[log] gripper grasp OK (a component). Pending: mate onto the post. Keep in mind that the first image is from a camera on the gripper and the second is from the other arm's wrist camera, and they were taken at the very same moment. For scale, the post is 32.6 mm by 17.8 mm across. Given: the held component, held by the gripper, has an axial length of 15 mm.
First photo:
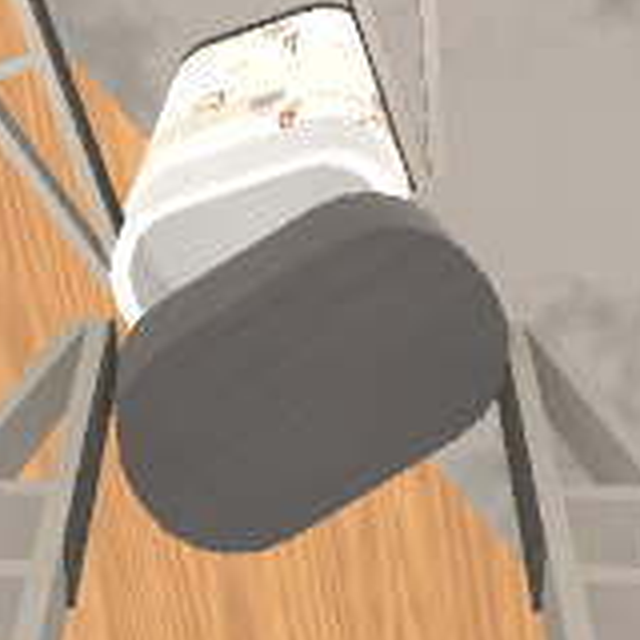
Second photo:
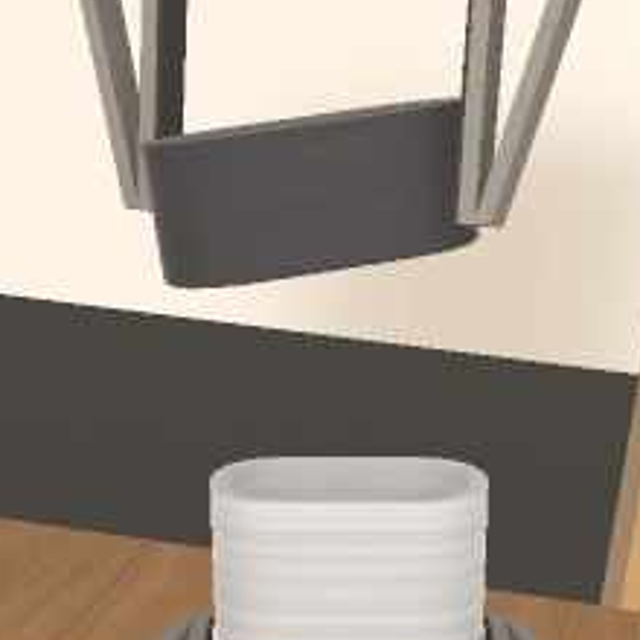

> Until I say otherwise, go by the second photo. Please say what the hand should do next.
Tilt the component's rear end 7° to the right, pivoting on its leading end. Twist it 11° clockwise, as seen from its rear end. Shift the component 3.0 mm to the right and 2.6 mm nearer to the camera. Then guide it straight on.

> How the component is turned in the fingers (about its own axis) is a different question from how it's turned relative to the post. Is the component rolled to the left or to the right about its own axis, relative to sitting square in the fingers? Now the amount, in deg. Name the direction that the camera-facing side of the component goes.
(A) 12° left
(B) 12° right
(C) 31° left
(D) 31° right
D
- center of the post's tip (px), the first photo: [261, 257]
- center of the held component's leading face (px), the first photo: [294, 344]
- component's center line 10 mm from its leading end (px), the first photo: [307, 376]
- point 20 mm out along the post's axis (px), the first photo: [256, 313]
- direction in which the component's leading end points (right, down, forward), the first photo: [-0.11, -0.23, 0.97]
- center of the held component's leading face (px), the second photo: [322, 258]
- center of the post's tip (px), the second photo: [349, 478]
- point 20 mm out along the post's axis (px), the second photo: [349, 308]
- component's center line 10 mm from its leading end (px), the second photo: [309, 167]
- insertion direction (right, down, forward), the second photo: [0.00, 0.93, 0.37]
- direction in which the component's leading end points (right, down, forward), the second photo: [0.13, 0.92, 0.36]
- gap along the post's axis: 25.1 mm
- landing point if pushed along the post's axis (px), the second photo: [323, 472]
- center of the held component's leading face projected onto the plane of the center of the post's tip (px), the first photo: [296, 270]
